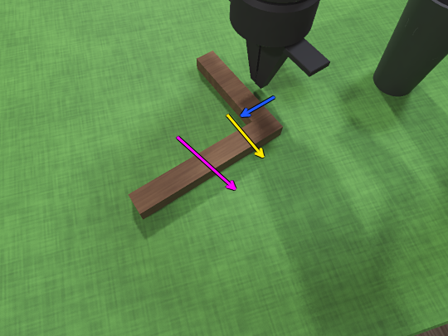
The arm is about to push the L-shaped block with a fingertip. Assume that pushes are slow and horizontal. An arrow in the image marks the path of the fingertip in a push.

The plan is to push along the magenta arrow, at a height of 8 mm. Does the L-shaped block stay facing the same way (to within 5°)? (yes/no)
no
